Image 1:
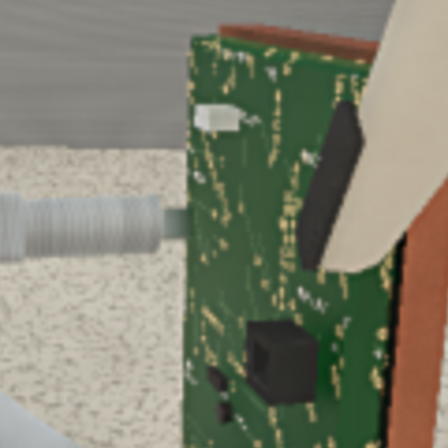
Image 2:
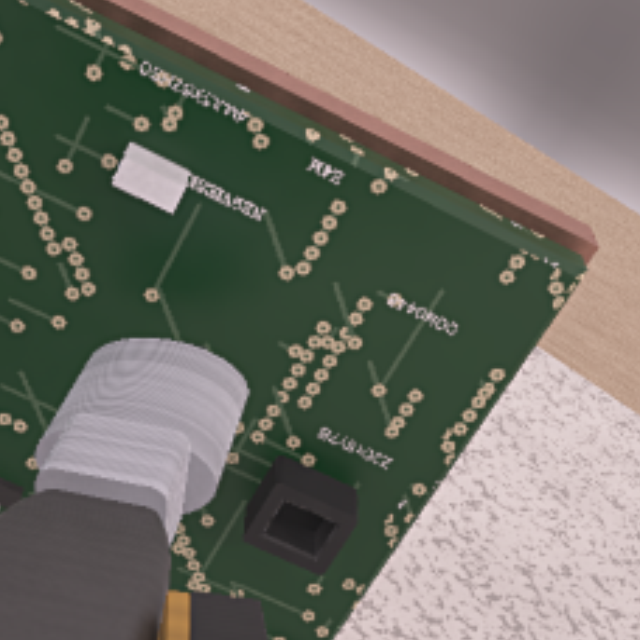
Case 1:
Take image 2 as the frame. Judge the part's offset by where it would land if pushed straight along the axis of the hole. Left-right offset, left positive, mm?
15.8 mm
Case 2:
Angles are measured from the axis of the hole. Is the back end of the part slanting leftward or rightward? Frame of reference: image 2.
It slants leftward.
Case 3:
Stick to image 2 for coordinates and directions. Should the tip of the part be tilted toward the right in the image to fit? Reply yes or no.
no
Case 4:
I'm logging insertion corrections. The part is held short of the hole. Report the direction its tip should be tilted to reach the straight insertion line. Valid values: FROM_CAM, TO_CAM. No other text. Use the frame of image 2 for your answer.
TO_CAM
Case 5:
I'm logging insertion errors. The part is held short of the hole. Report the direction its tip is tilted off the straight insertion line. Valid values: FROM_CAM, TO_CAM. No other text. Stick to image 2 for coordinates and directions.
FROM_CAM
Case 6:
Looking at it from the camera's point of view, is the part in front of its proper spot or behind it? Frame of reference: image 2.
front
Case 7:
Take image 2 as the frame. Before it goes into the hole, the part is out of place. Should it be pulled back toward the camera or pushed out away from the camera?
Pushed out
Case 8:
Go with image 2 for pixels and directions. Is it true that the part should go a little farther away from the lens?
Yes
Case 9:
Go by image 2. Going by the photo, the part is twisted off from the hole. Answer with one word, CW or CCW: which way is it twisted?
CCW
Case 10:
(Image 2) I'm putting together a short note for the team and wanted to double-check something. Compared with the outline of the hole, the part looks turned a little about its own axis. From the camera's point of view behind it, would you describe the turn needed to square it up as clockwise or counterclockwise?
Clockwise
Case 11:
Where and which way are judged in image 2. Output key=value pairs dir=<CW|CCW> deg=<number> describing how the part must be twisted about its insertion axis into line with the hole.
dir=CW deg=19
